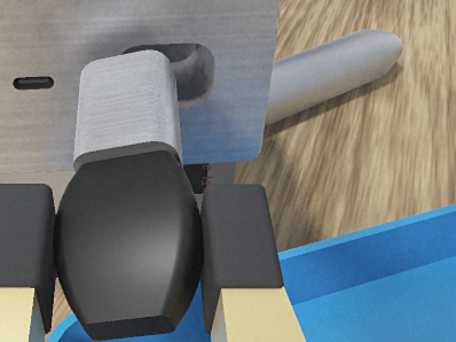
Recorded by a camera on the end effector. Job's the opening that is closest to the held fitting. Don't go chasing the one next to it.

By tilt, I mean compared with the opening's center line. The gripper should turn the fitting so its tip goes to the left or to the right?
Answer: So the tip goes to the left.
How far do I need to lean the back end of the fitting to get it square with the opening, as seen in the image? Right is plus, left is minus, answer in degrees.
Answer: 6°
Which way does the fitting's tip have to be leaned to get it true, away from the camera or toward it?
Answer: Away
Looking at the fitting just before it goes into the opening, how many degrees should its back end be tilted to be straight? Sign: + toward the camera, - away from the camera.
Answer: +13°
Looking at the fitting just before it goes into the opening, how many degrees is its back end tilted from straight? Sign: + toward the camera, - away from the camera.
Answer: -13°
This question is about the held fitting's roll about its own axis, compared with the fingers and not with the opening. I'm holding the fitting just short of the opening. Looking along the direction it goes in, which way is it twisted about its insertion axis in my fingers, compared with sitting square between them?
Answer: Counterclockwise
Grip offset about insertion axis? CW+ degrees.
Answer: -15°
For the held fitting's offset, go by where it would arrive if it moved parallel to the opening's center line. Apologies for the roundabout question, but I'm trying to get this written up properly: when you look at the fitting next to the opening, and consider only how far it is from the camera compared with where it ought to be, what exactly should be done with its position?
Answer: Move it farther from the camera
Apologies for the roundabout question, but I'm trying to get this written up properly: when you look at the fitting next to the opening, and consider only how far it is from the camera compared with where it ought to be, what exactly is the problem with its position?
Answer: It's too close to the camera
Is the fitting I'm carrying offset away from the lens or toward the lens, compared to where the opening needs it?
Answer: It's offset toward the lens.
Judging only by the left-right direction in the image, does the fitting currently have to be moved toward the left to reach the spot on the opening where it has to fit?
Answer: No
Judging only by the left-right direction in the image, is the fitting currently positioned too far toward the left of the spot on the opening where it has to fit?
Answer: Yes
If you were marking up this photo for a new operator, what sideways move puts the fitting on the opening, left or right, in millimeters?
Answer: Right, 7.7 mm
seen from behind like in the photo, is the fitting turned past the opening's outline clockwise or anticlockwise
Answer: anticlockwise
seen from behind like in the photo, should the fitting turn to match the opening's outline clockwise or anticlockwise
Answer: clockwise
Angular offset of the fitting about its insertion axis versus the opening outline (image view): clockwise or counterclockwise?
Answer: counterclockwise
